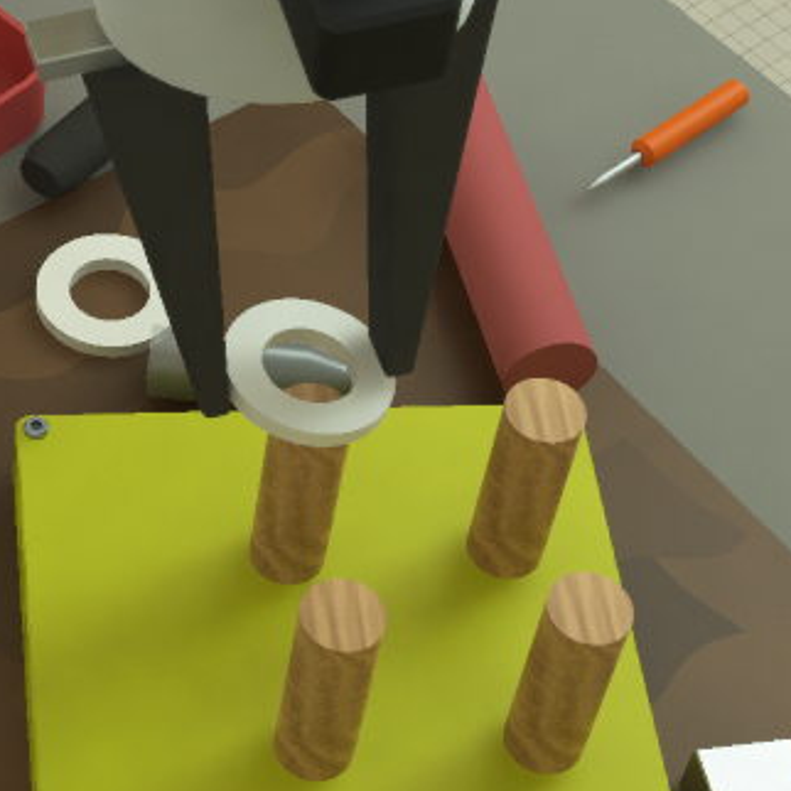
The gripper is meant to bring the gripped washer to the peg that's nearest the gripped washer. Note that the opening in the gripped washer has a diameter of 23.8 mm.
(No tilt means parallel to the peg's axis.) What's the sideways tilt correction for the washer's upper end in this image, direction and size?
Left, 7.3°

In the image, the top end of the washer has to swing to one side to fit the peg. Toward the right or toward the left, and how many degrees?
Toward the left, 7.3°

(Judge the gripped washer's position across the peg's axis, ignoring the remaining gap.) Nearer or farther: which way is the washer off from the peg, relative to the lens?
Farther

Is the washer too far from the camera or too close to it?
Too far from the camera, by 7 mm.

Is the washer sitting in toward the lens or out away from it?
out

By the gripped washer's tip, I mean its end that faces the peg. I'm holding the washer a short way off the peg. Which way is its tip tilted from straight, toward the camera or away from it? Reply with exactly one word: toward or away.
toward

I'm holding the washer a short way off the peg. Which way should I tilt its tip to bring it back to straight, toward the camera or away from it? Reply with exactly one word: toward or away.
away

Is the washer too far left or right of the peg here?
left
